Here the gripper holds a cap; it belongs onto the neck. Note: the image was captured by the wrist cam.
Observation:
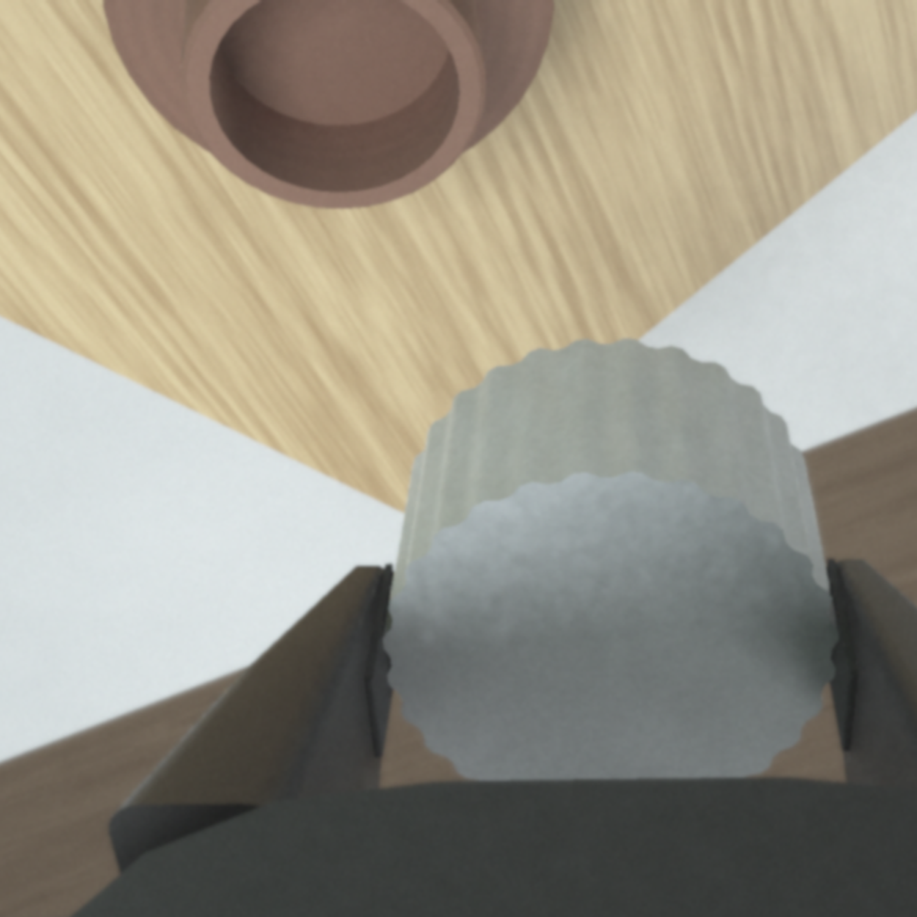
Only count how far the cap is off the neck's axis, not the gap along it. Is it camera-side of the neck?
No.

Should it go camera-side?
Yes.

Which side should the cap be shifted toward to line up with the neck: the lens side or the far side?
the lens side

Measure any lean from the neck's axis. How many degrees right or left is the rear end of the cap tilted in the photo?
7° left.

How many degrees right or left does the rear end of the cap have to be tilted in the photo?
7° right.

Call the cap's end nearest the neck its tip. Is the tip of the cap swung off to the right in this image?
Yes.

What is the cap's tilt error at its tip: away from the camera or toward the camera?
The tip is off by 14° away from the camera.

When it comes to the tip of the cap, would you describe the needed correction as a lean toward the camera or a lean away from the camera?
Toward

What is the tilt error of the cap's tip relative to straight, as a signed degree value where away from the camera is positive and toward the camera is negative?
+14°

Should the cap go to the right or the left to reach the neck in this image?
The left

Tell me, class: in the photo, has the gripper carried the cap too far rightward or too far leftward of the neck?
It has carried it too far rightward.

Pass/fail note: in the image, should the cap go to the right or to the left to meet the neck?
To the left
